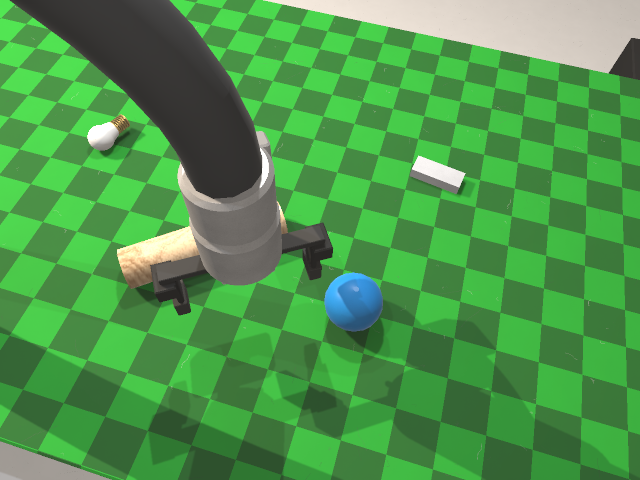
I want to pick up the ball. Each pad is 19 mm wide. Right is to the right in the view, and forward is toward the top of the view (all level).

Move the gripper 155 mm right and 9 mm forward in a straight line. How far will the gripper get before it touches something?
All the way
